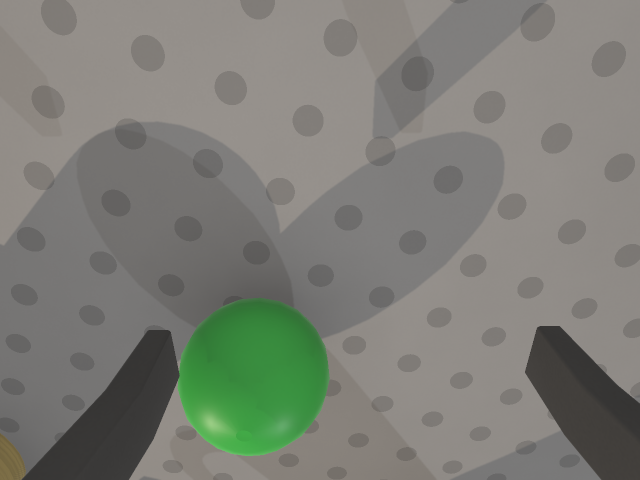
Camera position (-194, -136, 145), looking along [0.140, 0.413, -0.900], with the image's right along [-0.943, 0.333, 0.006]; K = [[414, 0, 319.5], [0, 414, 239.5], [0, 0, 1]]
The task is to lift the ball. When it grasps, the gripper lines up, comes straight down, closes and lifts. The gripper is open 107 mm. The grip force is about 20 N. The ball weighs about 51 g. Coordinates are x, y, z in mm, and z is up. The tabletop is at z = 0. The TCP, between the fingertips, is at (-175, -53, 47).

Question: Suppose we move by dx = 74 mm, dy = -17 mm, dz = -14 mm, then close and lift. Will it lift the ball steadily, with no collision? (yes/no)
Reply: no

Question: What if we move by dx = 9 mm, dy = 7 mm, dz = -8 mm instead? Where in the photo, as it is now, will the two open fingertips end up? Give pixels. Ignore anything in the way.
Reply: (169, 359) and (495, 356)
